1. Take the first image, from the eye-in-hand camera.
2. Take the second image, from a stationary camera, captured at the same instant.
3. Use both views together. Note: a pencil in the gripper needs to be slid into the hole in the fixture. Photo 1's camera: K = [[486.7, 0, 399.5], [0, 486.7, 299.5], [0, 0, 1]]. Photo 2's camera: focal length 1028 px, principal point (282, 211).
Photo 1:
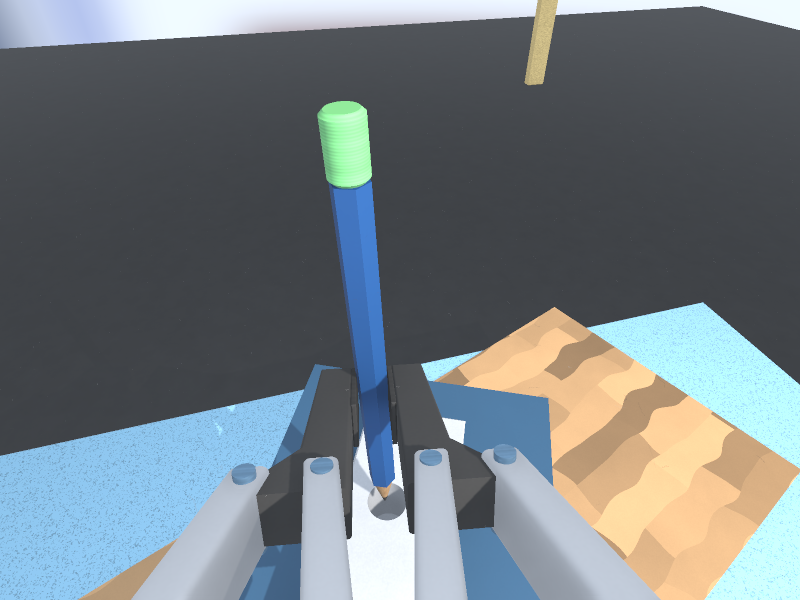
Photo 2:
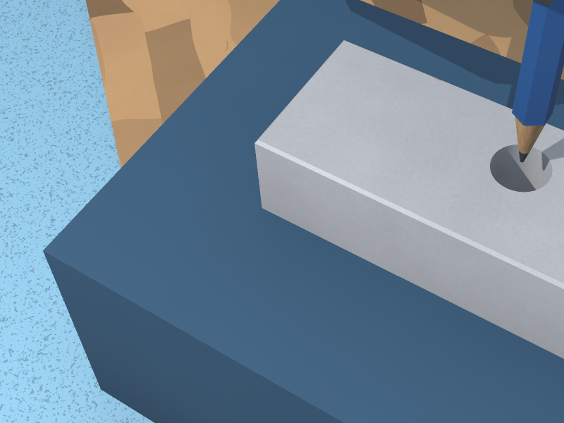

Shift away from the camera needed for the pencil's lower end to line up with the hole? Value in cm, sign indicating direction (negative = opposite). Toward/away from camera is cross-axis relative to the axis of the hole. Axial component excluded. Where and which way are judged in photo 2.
-0.1
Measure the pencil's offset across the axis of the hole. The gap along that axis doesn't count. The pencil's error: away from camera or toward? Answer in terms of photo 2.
Away from the camera.
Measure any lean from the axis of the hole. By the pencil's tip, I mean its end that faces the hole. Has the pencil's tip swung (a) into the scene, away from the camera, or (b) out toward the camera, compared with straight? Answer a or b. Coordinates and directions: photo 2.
b
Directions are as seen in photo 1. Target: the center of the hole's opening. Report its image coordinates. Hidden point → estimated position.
(387, 500)
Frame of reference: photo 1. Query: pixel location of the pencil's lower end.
(385, 499)
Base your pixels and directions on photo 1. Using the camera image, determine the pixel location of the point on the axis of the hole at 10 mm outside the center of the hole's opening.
(386, 487)
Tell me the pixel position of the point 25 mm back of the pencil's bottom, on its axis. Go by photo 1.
(381, 463)
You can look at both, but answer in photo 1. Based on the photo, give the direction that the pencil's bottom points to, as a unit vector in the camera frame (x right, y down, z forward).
[0.04, 0.76, 0.65]
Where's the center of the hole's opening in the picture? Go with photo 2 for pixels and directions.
(521, 167)
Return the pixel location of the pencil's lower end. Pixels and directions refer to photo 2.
(521, 161)
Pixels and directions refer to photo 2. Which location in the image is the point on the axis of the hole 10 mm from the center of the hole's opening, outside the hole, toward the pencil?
(526, 141)
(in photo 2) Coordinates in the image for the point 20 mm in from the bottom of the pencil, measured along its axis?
(534, 102)
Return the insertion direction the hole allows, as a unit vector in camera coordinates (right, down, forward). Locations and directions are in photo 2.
[0.05, 0.60, 0.80]
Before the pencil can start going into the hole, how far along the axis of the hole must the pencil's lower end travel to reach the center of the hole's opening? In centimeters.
0.2 cm
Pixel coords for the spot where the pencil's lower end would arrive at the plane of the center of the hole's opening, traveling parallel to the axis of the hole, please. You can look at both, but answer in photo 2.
(521, 165)
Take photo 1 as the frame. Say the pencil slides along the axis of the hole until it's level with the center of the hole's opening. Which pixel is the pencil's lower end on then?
(385, 501)
